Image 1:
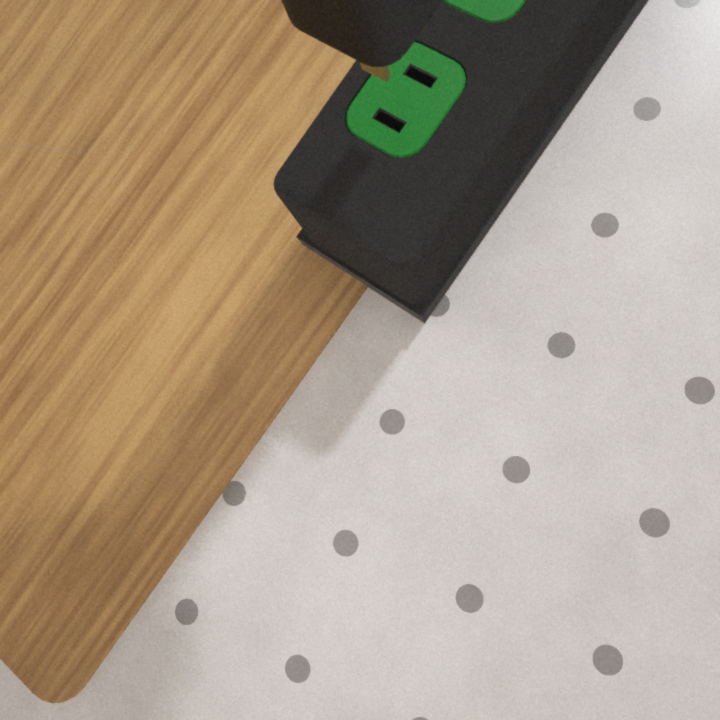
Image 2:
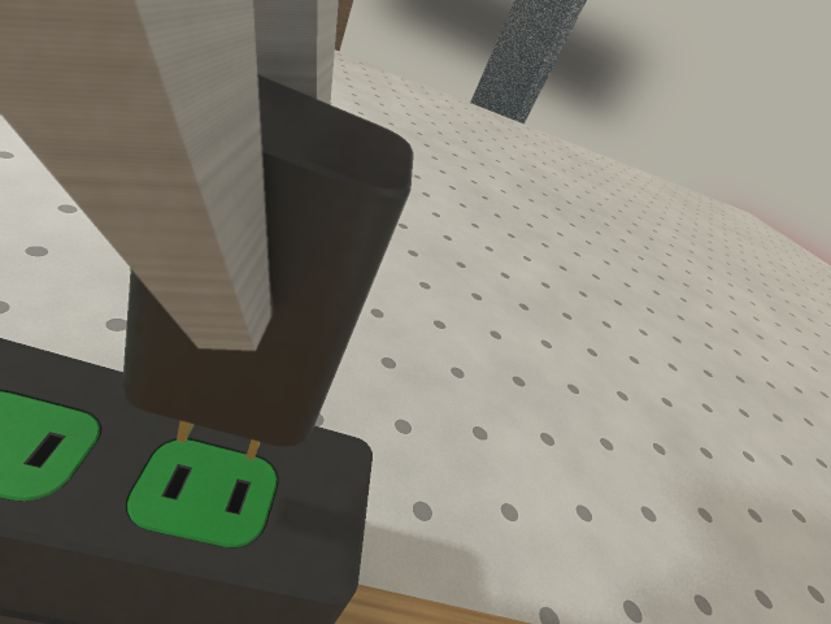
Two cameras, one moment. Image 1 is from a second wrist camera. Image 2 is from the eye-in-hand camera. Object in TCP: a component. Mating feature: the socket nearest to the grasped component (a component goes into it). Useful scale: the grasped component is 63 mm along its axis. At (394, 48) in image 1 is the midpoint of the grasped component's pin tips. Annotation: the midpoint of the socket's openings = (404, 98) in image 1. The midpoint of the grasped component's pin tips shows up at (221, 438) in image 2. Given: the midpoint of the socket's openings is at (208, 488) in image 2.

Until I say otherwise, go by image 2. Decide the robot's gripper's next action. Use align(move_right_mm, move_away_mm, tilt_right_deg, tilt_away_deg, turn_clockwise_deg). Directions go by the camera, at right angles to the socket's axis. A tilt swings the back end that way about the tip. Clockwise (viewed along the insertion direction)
align(0.0, 0.0, 0, 0, 0)
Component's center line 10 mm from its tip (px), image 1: (386, 12)
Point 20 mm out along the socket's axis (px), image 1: (392, 38)
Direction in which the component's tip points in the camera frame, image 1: [0.20, 0.16, 0.97]
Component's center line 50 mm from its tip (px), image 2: (279, 211)
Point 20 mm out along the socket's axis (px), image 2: (223, 428)
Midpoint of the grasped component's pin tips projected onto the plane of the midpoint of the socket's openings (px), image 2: (208, 488)
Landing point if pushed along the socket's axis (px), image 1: (404, 98)
